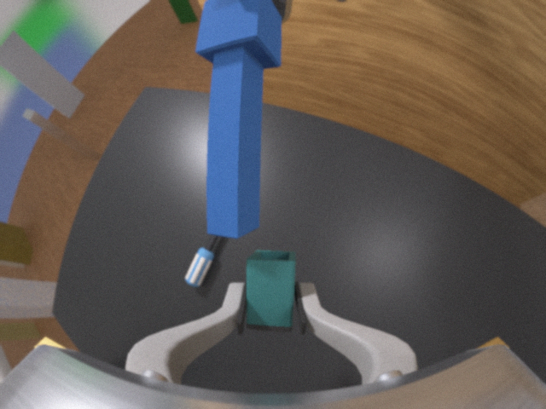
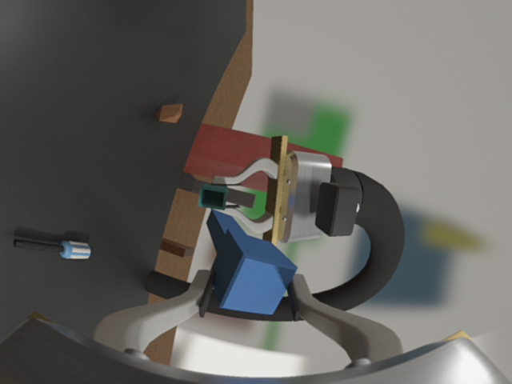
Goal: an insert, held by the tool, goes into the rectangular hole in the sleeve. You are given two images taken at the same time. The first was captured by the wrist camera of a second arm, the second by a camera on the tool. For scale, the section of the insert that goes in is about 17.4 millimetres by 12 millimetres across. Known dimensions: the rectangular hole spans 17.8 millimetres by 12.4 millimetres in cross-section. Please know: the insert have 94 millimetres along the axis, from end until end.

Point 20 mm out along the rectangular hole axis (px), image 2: (211, 203)
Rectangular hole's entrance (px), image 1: (273, 255)
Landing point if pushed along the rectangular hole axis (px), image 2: (219, 215)
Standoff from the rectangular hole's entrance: 9 mm
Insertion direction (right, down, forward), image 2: [-0.14, -0.16, 0.98]
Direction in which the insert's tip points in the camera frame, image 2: [-0.32, -0.17, 0.93]
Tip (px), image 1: (234, 231)
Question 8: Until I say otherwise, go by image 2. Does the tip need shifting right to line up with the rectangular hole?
No
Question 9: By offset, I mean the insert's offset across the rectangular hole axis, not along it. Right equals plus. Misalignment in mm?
5 mm
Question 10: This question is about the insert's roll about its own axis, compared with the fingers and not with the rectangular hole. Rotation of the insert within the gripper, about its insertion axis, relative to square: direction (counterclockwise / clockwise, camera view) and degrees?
clockwise, 22.1°
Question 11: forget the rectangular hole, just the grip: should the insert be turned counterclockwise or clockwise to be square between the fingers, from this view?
counterclockwise
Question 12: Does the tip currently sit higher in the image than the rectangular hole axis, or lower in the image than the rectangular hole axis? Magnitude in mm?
15 mm lower
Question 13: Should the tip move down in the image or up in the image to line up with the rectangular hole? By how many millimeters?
15 mm up
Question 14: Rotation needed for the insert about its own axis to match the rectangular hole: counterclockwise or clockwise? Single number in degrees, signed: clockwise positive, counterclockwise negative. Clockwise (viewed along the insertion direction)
-14.3
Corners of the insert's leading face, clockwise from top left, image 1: (209, 234), (233, 225), (257, 228), (237, 238)
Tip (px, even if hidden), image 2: (219, 219)
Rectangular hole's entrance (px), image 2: (212, 198)
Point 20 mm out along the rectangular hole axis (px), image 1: (274, 204)
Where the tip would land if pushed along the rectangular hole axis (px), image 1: (234, 256)
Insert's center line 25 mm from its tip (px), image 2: (225, 229)
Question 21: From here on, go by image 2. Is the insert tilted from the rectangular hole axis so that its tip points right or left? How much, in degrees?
10.5° left
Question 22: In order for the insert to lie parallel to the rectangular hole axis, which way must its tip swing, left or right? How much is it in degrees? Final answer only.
10.5° right
